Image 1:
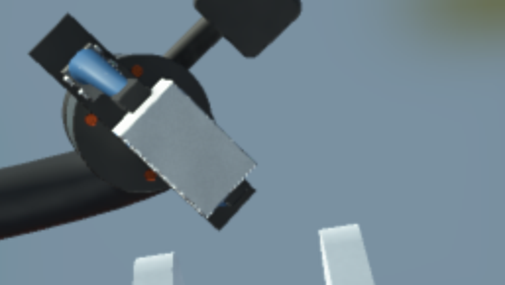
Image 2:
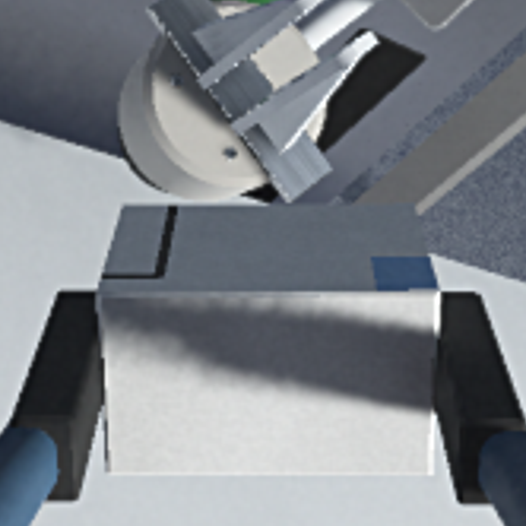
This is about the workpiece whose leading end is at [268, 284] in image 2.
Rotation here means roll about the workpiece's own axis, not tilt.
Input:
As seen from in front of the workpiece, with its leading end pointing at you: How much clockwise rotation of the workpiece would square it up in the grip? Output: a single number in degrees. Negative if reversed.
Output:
-1
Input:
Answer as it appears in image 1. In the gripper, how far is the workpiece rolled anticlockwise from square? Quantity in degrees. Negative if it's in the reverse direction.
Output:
-1
